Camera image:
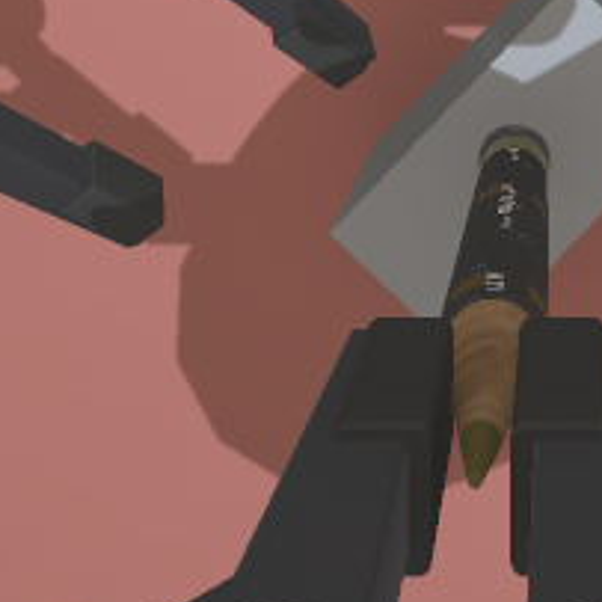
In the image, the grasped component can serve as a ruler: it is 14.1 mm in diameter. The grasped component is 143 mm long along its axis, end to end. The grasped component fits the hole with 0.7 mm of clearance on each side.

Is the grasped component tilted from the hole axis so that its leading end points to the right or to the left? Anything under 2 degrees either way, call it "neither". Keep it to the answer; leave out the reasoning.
neither

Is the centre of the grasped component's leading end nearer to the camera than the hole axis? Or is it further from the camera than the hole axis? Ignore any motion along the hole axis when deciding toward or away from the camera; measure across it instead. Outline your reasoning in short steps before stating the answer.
Leading end at (514, 169), hole at (514, 160)
Gap along the axis ≈ 1.1 mm
Pushed straight in, it lands at (514, 167)
Its miss has a component of 7.2 px further from the camera
Scale that way ≈ 4.63 px/mm
Offset = 7.2 / 4.63 = 1.6 mm
So: Further

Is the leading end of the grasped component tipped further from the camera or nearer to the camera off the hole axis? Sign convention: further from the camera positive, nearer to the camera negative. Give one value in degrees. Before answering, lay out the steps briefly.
If it were straight, the grasped component would be seen about 20° from end-on
It's seen about 11° from end-on
Its back end leans 20 - 11 = 9° nearer to the camera, so its leading end points further from the camera
So: +9

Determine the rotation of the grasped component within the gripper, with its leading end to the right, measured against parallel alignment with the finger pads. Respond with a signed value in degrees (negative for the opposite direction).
-1

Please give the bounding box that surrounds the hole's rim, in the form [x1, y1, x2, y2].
[478, 124, 550, 195]

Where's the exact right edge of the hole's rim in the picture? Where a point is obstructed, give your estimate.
(550, 164)

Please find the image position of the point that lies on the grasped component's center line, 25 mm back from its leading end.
(511, 195)

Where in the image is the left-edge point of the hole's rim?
(478, 155)
